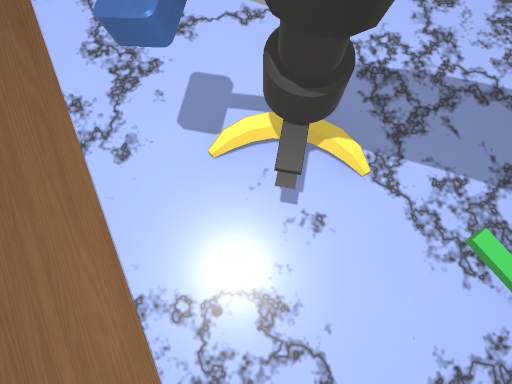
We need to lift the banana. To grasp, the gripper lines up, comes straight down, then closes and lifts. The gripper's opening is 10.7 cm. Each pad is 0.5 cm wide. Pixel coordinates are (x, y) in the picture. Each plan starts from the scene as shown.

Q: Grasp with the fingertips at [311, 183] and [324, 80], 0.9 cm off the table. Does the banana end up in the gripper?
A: Yes.

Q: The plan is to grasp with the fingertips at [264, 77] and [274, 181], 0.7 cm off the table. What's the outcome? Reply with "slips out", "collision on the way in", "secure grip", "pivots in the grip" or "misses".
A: secure grip

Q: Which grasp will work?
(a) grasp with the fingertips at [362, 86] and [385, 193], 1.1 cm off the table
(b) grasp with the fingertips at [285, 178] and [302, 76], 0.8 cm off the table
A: (b)

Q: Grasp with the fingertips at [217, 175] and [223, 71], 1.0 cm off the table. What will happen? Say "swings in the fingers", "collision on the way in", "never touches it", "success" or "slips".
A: slips

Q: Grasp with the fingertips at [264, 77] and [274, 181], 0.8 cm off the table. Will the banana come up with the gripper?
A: Yes

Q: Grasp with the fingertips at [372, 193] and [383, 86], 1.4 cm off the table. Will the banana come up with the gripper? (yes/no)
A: no

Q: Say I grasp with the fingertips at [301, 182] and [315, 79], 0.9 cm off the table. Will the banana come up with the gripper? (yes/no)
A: yes
